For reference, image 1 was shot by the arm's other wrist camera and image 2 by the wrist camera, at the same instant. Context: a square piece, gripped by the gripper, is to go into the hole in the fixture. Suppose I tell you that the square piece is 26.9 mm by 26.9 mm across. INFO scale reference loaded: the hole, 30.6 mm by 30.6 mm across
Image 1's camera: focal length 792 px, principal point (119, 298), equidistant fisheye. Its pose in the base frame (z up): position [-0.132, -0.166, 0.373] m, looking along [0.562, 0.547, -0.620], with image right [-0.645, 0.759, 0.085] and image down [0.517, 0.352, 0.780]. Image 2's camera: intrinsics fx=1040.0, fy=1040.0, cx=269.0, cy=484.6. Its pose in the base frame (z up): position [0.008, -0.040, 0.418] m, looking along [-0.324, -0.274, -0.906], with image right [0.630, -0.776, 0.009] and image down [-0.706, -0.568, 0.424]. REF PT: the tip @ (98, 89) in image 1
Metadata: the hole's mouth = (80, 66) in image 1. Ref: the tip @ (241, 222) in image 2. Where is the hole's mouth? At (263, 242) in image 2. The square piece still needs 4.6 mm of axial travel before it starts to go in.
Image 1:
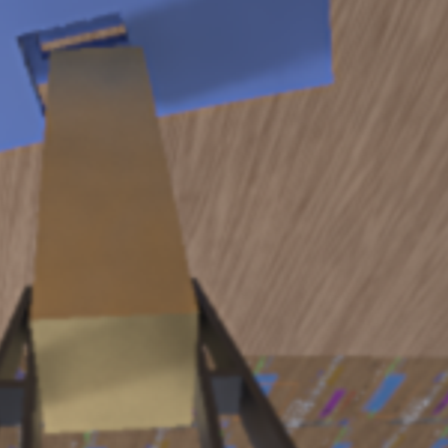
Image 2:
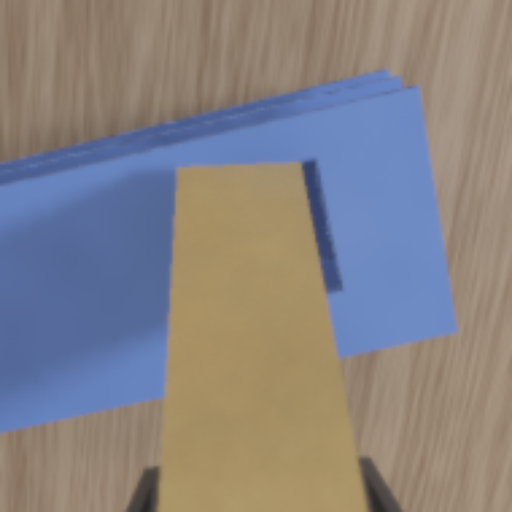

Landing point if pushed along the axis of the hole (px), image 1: (97, 80)
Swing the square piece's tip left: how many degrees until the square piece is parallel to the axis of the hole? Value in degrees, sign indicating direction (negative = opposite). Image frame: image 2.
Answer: -2.3
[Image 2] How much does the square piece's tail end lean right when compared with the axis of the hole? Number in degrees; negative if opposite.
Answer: 2.3
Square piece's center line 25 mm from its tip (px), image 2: (244, 273)
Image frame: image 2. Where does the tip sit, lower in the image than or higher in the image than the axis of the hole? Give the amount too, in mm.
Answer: Higher, 5.5 mm
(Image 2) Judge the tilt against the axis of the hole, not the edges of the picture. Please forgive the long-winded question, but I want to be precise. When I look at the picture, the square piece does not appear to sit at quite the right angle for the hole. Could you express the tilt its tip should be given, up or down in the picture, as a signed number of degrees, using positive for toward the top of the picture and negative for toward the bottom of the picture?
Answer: -13.2°
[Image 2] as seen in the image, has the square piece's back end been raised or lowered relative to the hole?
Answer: it's been lowered.
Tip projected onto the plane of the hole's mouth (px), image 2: (241, 218)
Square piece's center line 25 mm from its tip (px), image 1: (100, 125)
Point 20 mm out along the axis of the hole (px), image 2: (263, 262)
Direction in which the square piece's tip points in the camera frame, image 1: [-0.05, -0.62, 0.78]
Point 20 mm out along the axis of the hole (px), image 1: (84, 106)
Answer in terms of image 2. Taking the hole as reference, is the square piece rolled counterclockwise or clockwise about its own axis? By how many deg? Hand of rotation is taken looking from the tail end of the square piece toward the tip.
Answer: Clockwise, 11.2°
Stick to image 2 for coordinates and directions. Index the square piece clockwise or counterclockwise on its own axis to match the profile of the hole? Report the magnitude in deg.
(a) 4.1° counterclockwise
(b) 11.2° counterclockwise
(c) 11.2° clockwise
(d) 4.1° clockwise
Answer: b
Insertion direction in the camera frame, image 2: [-0.01, -0.42, 0.91]
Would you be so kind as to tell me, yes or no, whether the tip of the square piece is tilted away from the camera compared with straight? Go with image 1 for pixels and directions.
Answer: Yes
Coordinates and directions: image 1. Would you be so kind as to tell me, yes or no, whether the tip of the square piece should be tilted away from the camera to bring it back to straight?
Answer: No
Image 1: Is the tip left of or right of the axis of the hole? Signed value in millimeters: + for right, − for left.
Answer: 4.5
